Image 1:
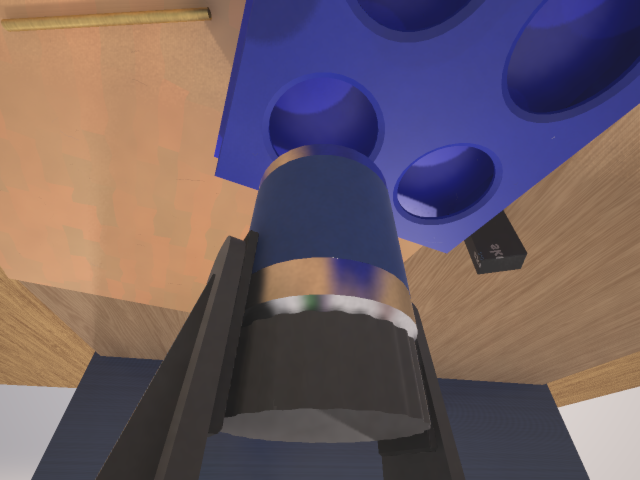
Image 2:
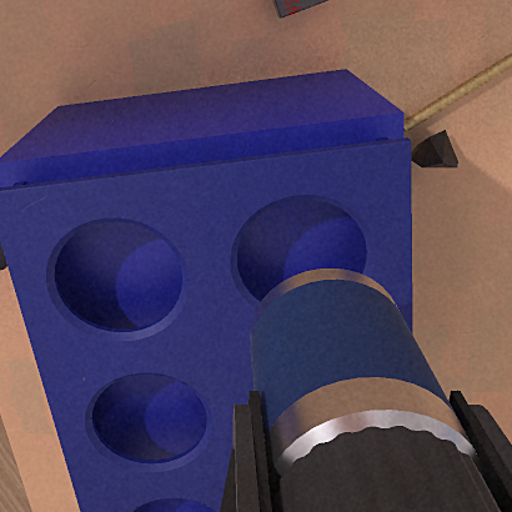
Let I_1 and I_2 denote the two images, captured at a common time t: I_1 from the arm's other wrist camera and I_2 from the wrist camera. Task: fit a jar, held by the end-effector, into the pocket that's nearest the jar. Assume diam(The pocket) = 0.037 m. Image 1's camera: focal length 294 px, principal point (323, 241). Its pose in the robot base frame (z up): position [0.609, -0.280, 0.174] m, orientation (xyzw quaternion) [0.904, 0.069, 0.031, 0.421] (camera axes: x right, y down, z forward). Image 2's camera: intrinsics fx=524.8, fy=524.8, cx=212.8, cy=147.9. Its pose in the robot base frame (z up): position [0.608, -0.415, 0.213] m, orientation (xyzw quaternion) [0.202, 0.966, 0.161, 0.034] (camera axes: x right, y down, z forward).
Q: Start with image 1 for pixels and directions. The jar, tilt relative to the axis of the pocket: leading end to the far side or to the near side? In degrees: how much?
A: 0 degrees
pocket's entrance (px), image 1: (323, 138)
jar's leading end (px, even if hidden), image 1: (323, 195)
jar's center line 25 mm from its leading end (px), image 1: (322, 271)
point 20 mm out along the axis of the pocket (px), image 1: (323, 174)
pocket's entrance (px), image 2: (302, 261)
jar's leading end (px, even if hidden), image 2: (323, 328)
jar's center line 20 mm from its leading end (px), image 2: (343, 395)
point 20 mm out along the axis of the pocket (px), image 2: (315, 304)
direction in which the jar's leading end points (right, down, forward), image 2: [0.00, -0.32, 0.95]
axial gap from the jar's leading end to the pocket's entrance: 29.2 mm
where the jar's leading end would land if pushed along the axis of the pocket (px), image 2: (302, 261)
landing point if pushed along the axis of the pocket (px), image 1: (323, 138)
